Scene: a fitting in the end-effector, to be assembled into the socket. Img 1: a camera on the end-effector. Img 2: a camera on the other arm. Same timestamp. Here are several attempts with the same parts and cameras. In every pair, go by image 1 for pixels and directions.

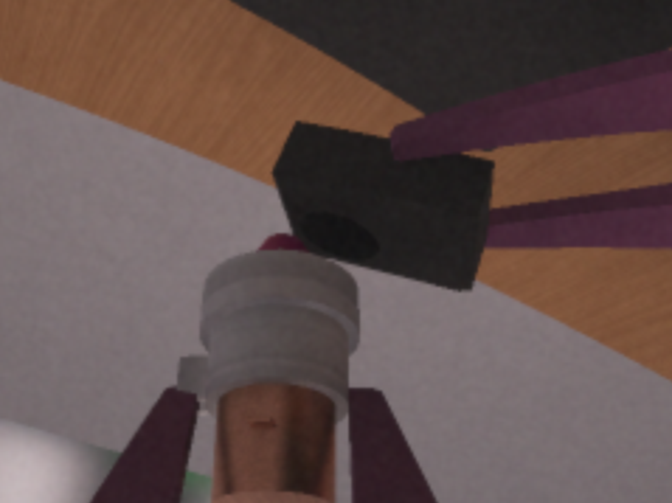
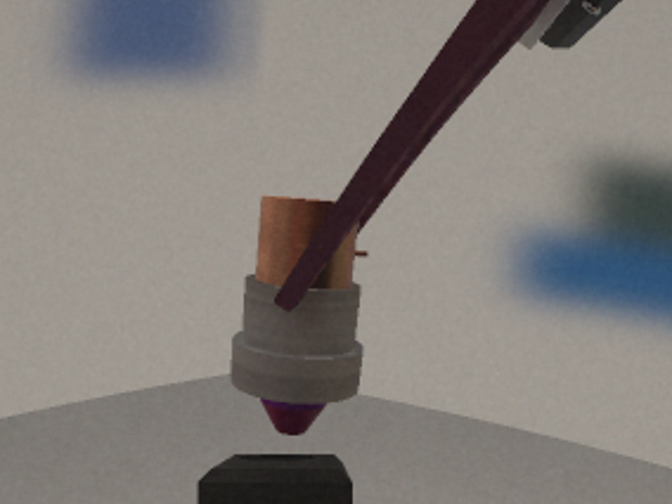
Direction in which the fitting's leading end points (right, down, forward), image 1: [0.01, -0.91, 0.40]

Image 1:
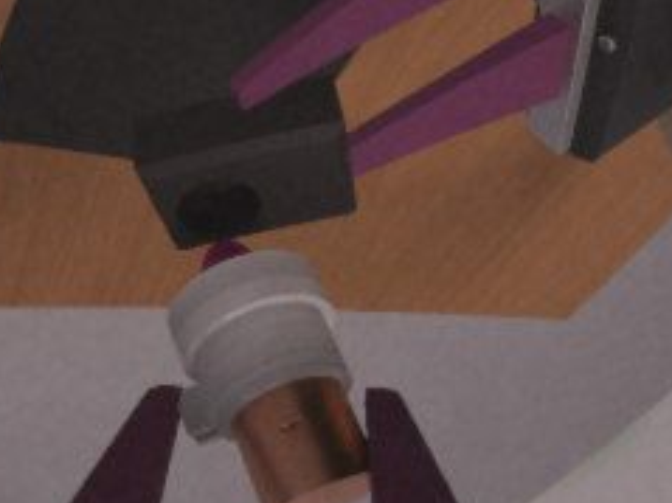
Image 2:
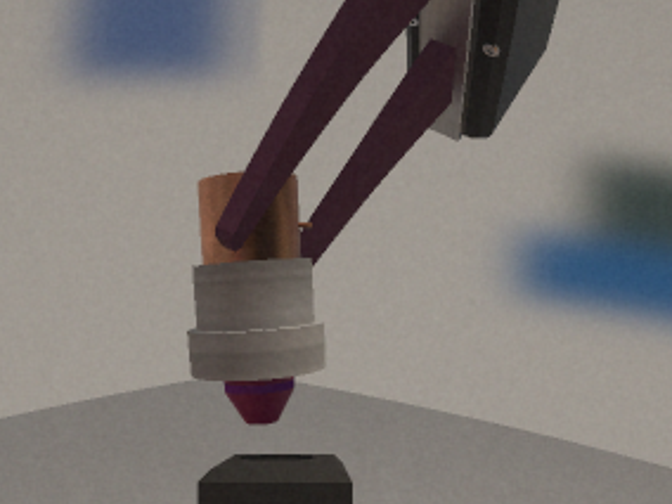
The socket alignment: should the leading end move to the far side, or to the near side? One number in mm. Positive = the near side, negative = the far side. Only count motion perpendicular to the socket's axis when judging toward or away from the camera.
+3.6
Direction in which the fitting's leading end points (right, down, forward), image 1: [-0.38, -0.86, 0.35]

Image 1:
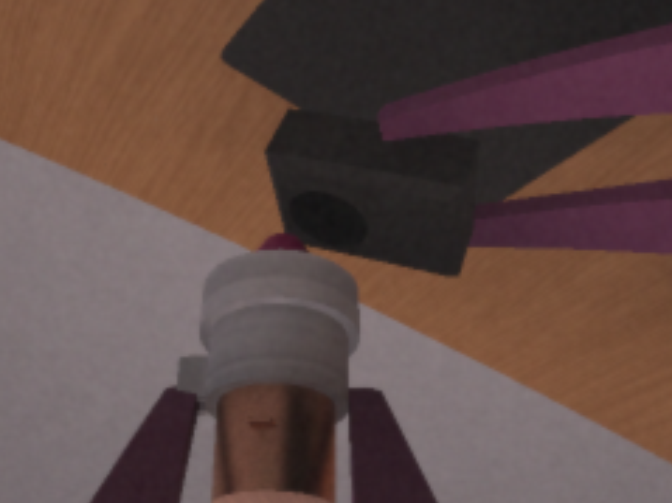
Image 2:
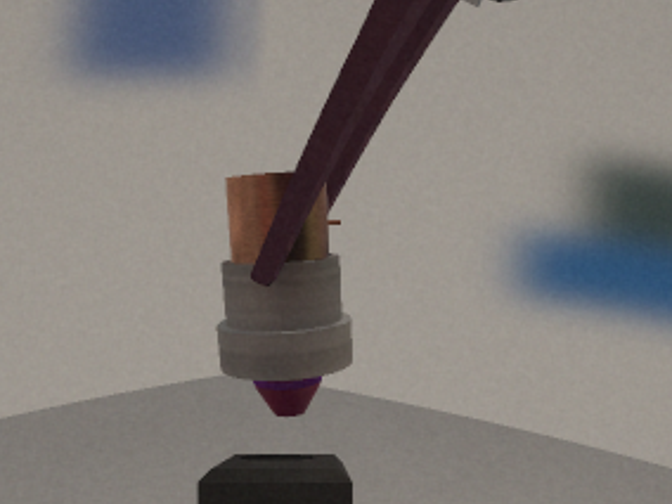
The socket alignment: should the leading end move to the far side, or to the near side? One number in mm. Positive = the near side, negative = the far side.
-0.2
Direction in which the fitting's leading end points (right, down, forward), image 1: [0.01, -0.91, 0.40]

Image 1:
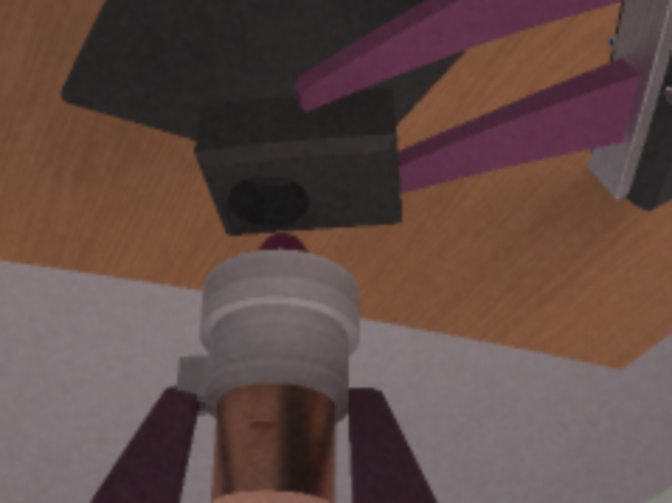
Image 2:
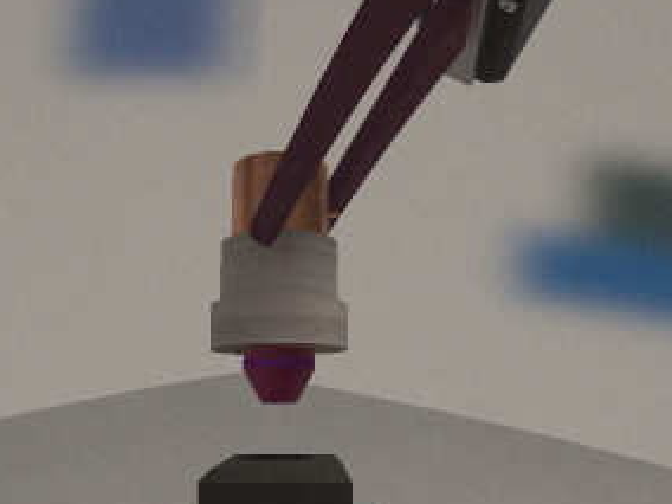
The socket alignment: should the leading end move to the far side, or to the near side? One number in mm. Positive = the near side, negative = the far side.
-1.4
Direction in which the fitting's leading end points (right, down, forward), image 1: [0.01, -0.91, 0.40]

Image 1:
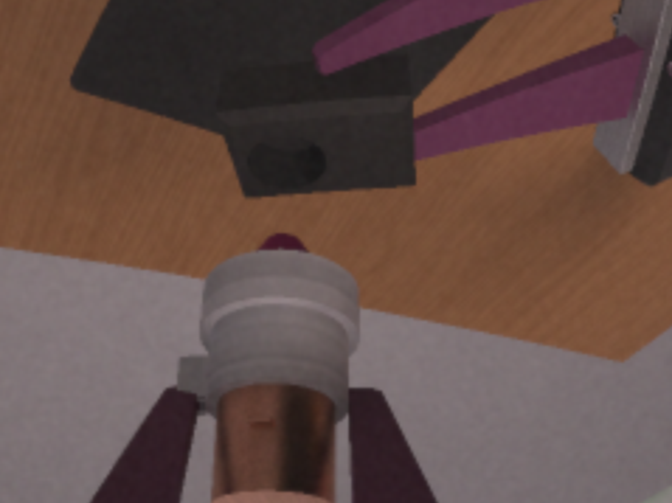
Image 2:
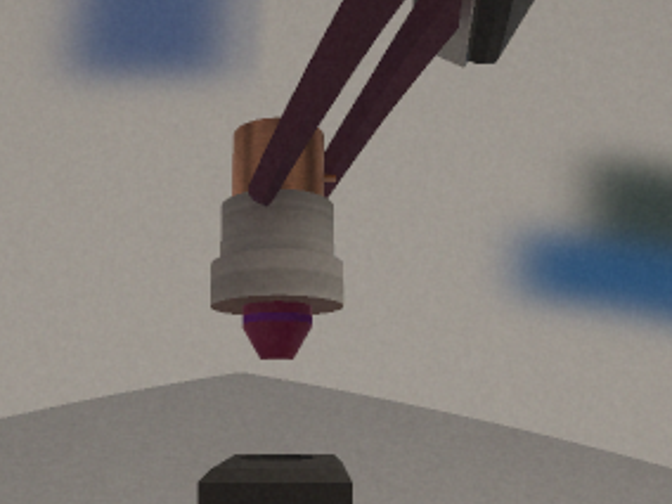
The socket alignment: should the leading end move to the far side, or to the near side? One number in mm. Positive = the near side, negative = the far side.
0.0
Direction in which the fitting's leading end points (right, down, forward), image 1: [0.01, -0.91, 0.40]

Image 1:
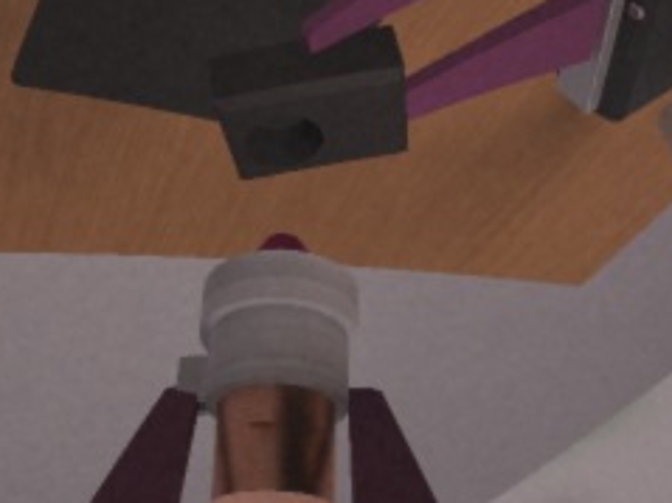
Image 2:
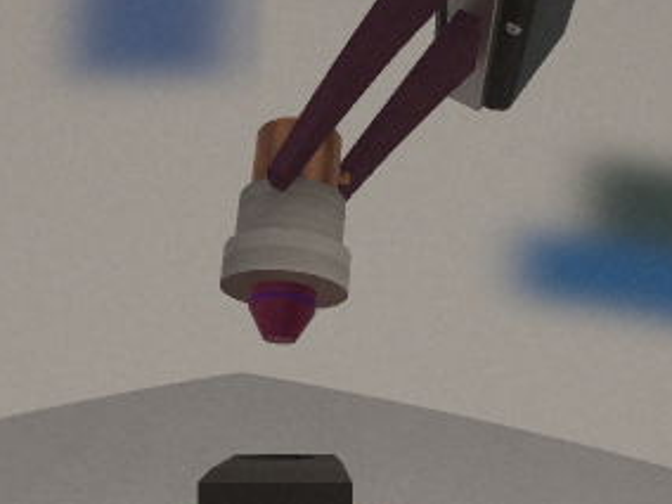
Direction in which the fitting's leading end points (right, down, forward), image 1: [0.01, -0.91, 0.40]
